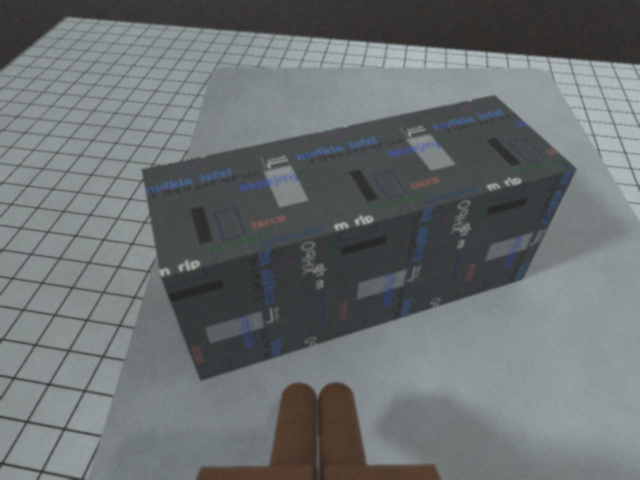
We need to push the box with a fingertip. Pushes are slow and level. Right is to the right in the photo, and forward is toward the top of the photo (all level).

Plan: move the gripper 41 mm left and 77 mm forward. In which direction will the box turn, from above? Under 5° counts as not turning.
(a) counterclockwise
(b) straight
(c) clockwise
c
